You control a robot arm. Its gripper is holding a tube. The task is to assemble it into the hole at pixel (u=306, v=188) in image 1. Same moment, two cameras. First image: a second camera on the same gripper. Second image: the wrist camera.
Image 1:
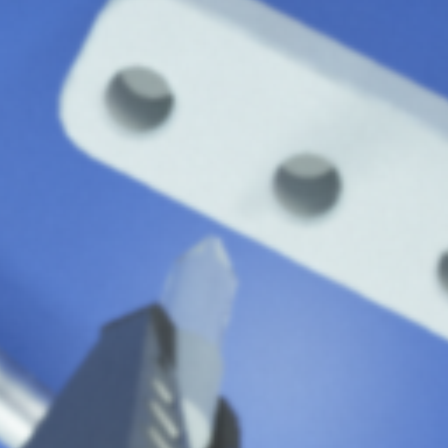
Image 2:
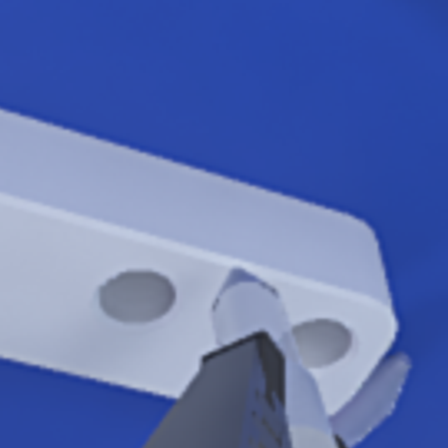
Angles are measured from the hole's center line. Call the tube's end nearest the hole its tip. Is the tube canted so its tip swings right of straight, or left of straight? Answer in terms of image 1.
Right
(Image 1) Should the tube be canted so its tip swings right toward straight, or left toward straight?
Left
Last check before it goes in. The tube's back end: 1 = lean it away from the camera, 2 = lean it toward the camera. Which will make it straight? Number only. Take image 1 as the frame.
2
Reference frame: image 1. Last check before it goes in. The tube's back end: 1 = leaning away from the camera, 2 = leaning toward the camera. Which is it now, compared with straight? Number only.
1
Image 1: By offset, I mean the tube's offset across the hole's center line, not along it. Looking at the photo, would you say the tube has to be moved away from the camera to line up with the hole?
No
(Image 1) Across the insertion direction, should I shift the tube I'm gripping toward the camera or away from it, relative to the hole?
I should shift it toward the camera.
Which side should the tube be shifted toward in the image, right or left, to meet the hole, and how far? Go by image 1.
Right, 15.0 mm
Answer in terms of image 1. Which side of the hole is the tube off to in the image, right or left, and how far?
Left, 15.0 mm
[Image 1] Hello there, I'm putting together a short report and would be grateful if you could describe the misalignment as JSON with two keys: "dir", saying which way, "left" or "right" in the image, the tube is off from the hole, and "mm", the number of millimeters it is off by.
{"dir": "left", "mm": 15.0}
